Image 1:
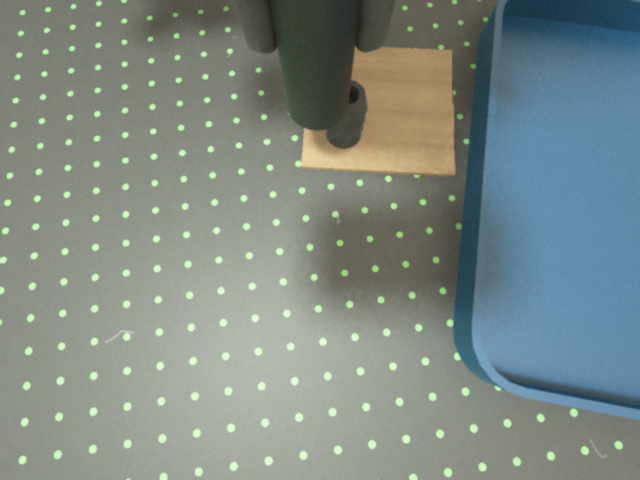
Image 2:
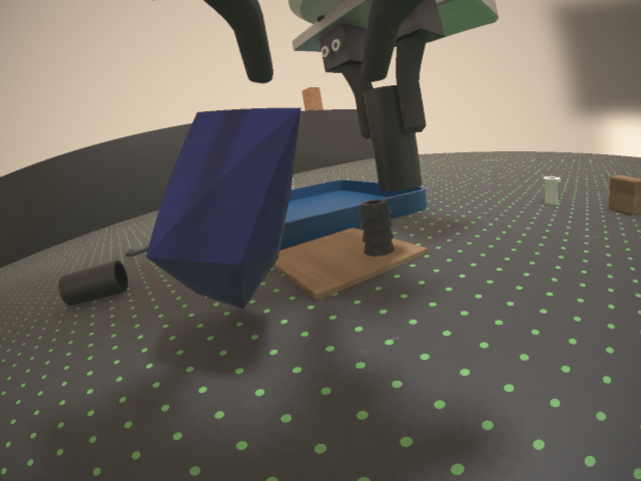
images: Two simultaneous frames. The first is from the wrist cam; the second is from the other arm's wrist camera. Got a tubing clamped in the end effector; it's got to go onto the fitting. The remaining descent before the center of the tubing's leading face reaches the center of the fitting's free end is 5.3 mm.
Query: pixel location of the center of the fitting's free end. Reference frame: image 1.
(348, 94)
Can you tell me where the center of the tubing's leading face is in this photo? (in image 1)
(317, 104)
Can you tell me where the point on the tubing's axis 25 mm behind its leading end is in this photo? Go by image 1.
(315, 22)
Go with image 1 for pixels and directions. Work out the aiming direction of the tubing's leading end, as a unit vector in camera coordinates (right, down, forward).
[0.01, 0.24, 0.97]
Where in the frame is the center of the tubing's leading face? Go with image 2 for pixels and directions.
(400, 186)
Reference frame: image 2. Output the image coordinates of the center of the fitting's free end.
(373, 202)
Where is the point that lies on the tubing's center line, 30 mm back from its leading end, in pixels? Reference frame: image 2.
(389, 109)
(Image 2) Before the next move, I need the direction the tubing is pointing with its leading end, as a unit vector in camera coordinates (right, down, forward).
[0.18, 0.94, 0.30]
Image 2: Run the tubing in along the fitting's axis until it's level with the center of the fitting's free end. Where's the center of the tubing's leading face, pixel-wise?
(402, 200)
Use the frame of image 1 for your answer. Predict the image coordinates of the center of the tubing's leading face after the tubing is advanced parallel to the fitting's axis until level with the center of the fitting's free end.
(317, 115)
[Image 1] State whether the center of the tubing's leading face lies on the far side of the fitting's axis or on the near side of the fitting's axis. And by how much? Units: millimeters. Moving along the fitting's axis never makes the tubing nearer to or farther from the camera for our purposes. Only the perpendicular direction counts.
near side, 7.6 mm
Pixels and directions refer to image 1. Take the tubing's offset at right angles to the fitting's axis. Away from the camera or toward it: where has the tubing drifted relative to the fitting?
Toward it
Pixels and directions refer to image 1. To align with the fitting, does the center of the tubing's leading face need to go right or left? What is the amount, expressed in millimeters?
right, 8.6 mm
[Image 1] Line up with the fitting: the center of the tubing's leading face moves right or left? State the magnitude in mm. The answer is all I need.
right, 8.6 mm
